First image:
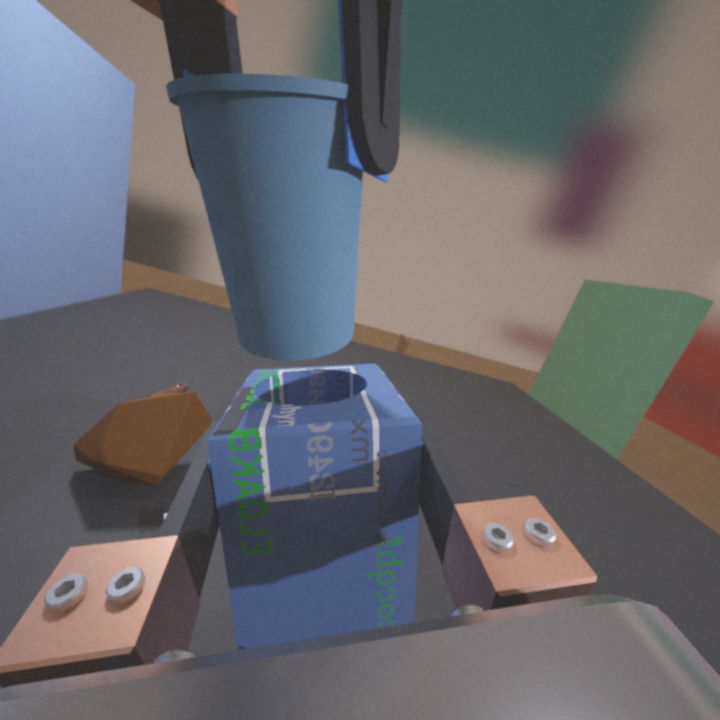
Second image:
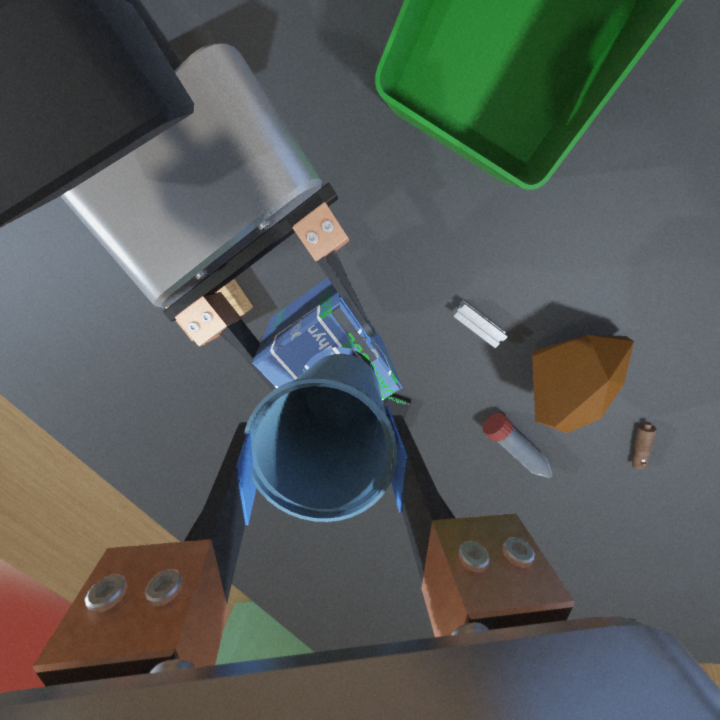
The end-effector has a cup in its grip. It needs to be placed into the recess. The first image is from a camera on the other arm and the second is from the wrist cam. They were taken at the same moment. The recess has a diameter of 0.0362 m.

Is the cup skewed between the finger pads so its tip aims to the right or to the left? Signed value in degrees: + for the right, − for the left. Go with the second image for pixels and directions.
10

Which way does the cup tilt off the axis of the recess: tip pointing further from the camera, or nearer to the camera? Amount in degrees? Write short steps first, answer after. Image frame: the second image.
Tip at (341, 391)
50 mm back along its center line: (322, 445)
If it were straight, that would be at (350, 481)
The difference has a component of 33.6 px nearer to the camera
At about 2.65 px/mm, that's 33.6 / 2.65 = 12.7 mm
Its tail end leans asin(12.7 / 50) = 15° that way, so its tip points further from the camera
Answer: Further, 15°

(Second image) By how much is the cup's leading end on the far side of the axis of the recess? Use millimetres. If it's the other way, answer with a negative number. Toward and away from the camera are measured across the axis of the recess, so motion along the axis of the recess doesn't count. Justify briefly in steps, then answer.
The second image: tip at (341, 391), recess at (338, 381)
The first image: tip at (297, 331), recess at (311, 384)
Let g be the gap along the axis, d the offset away from the second image's camera, and s the offset to the right in the second image
s ≈ 0.6 mm
In the second image it looks 4.3 mm out along the axis: 0.5 g + 0.87 d = 4.3
In the first image it looks 15.7 mm out along the axis: 0.95 g + 0.26 d + 0.16 s = 15.7
Solving: g = 17.9 mm, d = -5.3 mm
Answer: -5.3

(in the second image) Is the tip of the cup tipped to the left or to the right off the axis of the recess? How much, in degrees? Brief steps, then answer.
Tip at (341, 391)
50 mm back along its center line: (322, 445)
If it were straight, that would be at (350, 481)
The difference has a component of 24.0 px to the left
At about 3.53 px/mm, that's 24.0 / 3.53 = 6.8 mm
Its tail end leans asin(6.8 / 50) = 8° that way, so its tip points to the right
Answer: Right, 8°

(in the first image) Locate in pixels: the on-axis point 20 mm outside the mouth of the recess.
(308, 322)

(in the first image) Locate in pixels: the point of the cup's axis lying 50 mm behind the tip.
(278, 123)

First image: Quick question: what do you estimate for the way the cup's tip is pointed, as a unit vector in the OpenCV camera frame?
[-0.01, 0.85, 0.52]

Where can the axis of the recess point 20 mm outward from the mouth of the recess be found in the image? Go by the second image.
(341, 404)

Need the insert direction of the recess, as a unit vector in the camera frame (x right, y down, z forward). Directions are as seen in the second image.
[-0.10, -0.45, 0.89]

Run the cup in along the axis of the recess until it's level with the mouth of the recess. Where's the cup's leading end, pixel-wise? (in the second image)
(339, 371)

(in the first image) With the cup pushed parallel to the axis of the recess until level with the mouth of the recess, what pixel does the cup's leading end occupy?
(301, 389)
